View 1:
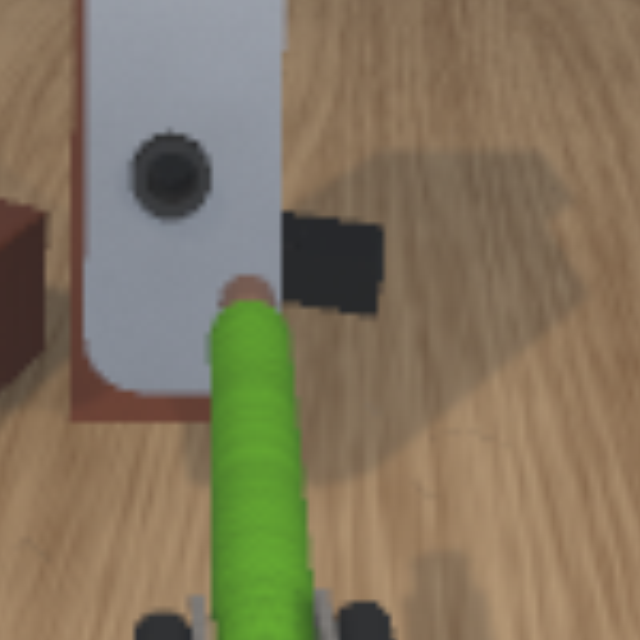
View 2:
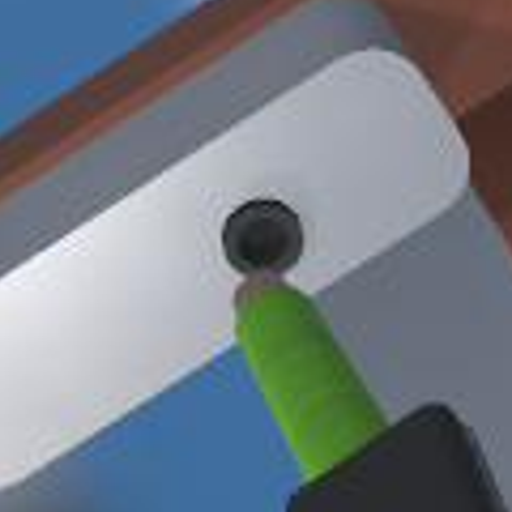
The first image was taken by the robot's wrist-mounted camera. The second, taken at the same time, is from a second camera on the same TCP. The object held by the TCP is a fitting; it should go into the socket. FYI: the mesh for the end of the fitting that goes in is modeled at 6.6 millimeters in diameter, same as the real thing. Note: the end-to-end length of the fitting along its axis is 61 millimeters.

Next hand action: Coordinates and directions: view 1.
Tilt the fitting's tail end 4° right and 7° toward the camera, pivoting on its tip. Shift the fitting 8 mm left and 2 mm toward the camera. Then slide it straight in.
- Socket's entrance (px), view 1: [171, 180]
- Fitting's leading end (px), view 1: [247, 299]
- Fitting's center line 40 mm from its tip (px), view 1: [263, 595]
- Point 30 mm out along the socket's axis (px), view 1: [180, 296]
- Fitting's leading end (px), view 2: [261, 297]
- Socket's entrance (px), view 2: [263, 243]
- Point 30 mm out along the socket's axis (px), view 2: [291, 361]
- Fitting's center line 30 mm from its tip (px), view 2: [340, 439]
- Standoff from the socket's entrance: 28 mm
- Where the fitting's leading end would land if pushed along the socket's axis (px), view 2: [239, 193]
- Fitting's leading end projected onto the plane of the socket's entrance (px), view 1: [229, 190]
